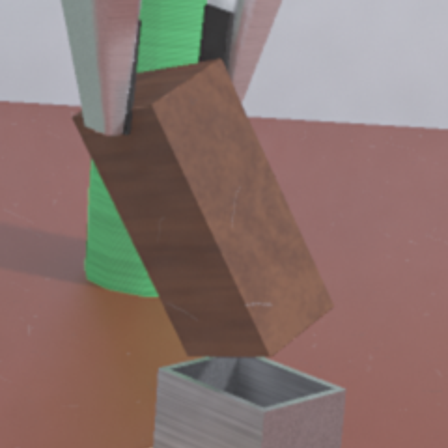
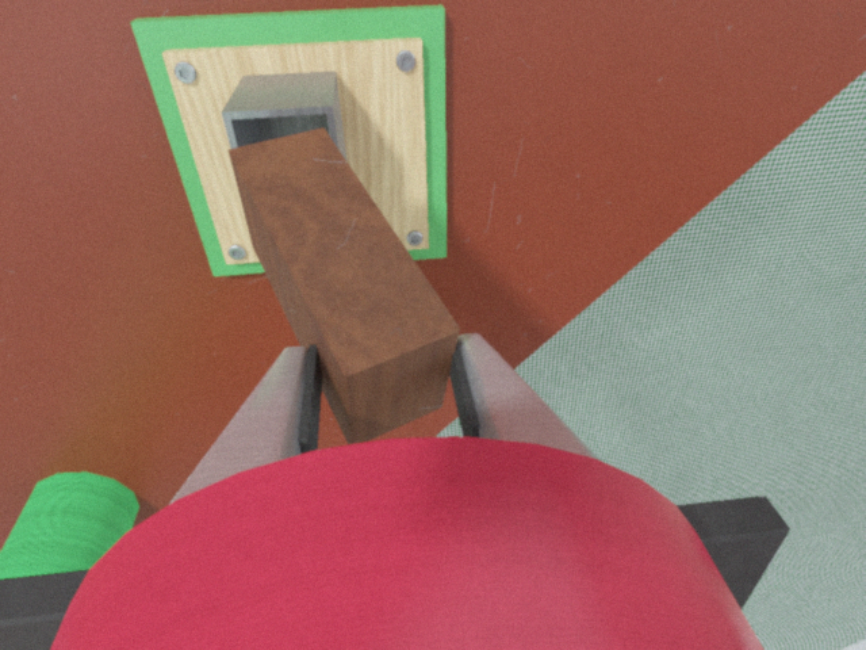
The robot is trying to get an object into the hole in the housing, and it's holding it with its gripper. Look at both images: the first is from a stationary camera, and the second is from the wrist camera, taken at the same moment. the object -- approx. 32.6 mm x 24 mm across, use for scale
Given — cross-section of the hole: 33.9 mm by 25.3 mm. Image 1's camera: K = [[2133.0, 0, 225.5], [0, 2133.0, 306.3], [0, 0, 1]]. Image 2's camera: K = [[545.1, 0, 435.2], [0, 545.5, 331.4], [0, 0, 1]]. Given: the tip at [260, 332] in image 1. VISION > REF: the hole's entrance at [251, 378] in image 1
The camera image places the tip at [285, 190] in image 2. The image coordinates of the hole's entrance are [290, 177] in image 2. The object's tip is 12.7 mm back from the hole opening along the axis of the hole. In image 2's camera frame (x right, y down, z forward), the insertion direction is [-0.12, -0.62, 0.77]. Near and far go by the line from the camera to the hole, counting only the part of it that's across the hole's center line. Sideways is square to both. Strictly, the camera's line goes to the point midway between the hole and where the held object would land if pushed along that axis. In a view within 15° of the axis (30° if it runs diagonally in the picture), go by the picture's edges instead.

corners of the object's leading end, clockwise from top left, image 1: [188, 357], [250, 308], [334, 307], [271, 358]
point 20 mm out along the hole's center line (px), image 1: [257, 303]
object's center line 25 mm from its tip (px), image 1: [219, 245]
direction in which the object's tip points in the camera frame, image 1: [0.41, 0.86, 0.31]
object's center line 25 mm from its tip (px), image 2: [321, 253]
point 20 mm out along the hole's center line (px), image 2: [284, 208]
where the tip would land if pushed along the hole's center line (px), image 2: [289, 171]
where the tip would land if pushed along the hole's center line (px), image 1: [256, 380]
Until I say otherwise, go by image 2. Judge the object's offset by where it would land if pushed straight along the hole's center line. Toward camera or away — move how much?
2 mm away from the camera.
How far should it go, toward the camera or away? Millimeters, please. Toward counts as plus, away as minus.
-2 mm
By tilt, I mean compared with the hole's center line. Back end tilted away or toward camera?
away
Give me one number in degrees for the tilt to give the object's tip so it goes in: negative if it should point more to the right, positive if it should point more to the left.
-27°
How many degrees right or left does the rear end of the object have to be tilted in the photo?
27° left.
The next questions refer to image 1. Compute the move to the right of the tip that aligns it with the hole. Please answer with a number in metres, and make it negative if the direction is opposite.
-0.001
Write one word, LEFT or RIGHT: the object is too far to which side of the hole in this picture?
RIGHT
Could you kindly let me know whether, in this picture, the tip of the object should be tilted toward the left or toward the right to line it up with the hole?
The tip should be tilted toward the left.
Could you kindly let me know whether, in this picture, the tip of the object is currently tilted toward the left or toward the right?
The tip is tilted toward the right.
